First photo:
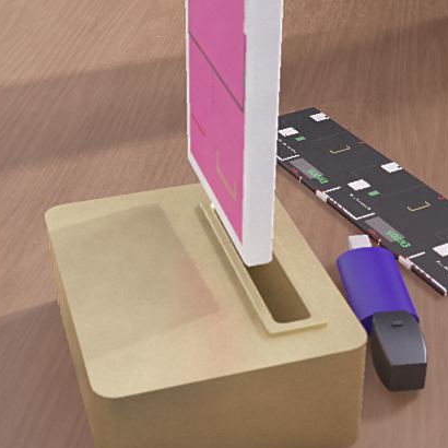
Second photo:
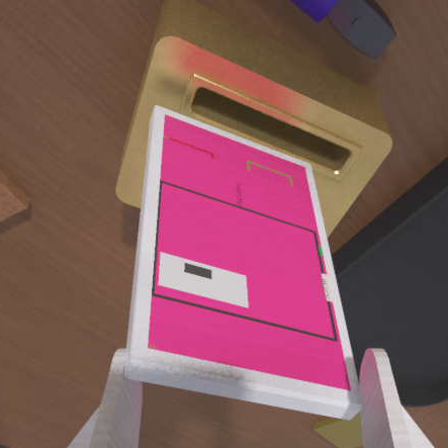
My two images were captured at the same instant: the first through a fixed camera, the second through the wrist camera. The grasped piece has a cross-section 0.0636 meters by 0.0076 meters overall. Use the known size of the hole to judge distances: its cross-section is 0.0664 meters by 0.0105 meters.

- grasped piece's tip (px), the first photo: [226, 208]
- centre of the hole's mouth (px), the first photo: [258, 255]
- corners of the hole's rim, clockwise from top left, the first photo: [211, 204], [242, 198], [313, 316], [276, 323]
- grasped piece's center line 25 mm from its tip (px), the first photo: [227, 132]
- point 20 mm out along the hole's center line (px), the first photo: [257, 195]
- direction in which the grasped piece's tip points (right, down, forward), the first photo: [-0.02, 0.78, 0.62]
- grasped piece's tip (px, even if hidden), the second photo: [234, 143]
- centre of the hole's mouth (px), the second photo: [273, 133]
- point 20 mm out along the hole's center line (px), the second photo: [276, 163]
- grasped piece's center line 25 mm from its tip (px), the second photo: [236, 182]
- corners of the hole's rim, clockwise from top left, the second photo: [198, 86], [352, 152], [339, 173], [188, 112]
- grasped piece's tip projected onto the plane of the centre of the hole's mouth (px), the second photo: [234, 130]
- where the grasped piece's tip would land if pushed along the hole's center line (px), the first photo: [227, 233]
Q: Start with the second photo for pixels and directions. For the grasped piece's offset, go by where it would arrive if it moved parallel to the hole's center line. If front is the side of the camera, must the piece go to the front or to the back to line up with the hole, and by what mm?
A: To the back, 2.0 mm.
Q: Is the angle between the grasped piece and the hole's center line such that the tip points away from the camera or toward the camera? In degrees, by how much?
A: away, 1 degree
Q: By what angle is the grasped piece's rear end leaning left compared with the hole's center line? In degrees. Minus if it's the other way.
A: -2
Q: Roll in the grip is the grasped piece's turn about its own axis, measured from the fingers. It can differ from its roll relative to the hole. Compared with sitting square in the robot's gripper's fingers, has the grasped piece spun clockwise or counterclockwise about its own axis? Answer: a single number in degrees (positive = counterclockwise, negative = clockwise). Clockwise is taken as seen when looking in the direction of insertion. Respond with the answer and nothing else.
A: -24
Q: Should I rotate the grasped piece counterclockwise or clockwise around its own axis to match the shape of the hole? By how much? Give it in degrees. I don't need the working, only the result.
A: 0 degrees
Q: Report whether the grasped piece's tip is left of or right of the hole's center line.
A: left
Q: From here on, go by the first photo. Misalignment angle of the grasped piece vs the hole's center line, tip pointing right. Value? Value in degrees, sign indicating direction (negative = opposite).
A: -2
